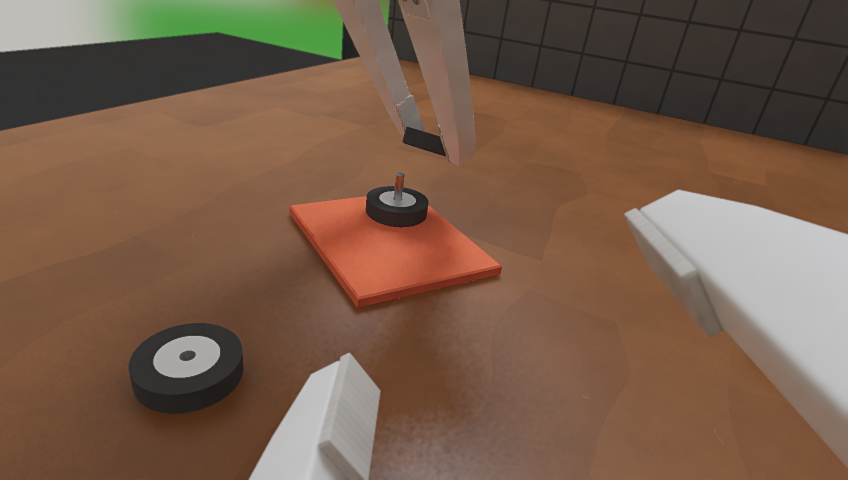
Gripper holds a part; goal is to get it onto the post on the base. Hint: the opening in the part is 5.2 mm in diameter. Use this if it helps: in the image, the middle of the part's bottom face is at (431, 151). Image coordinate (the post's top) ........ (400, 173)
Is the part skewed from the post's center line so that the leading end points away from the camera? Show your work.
Leading end at (431, 151)
10 mm back along its center line: (437, 134)
If it were straight, that would be at (434, 134)
The difference has a component of 1.7 px away from the camera
At about 0.55 px/mm, that's 1.7 / 0.55 = 3.1 mm
Its tail end leans asin(3.1 / 10) = 18° that way, so its leading end points toward the camera
Final answer: no
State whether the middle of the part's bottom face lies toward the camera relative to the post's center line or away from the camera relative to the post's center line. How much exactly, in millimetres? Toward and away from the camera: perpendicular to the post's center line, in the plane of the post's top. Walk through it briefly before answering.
Leading end at (431, 151), post at (400, 173)
Gap along the axis ≈ 10.2 mm
Pushed straight on, it lands at (429, 169)
Its miss has a component of 8.4 px away from the camera
Scale that way ≈ 0.67 px/mm
Offset = 8.4 / 0.67 = 12.5 mm
Final answer: 12.5 mm away
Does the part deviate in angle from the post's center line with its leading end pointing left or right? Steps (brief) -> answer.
Leading end at (431, 151)
10 mm back along its center line: (437, 134)
If it were straight, that would be at (434, 134)
The difference has a component of 3.1 px right
At about 1.83 px/mm, that's 3.1 / 1.83 = 1.7 mm
Its tail end leans asin(1.7 / 10) = 10° that way, so its leading end points left
Final answer: left
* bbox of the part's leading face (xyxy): [402, 142, 461, 160]
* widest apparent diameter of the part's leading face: 62 px
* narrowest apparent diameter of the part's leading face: 1 px
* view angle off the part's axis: 89°
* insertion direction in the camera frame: [-0.12, 0.87, 0.48]
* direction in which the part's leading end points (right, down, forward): [-0.29, 0.94, 0.18]
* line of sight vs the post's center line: 68°
